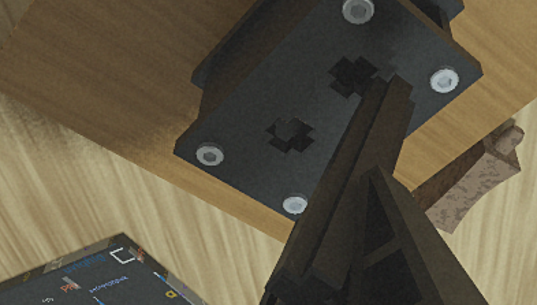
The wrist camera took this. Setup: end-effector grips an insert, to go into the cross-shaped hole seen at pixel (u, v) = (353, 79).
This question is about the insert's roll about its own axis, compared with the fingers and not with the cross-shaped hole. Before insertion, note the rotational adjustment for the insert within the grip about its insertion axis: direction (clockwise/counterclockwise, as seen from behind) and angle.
Clockwise, 14°

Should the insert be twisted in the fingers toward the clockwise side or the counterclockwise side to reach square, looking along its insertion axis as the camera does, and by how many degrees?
the clockwise side, 14 degrees

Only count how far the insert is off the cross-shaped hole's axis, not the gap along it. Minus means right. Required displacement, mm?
6.5 mm

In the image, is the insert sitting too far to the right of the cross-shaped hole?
Yes

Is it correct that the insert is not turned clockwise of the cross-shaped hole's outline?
Yes

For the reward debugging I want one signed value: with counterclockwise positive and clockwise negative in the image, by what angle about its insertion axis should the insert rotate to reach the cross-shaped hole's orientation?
-9°

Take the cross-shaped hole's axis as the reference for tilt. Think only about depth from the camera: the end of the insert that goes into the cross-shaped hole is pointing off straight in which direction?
Away from the camera

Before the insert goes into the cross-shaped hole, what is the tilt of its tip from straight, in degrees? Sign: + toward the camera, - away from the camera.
-16°

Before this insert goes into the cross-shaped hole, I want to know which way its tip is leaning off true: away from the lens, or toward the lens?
Away from the lens

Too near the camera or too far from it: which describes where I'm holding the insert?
Too near the camera.

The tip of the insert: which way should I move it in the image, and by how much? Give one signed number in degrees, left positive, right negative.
12°
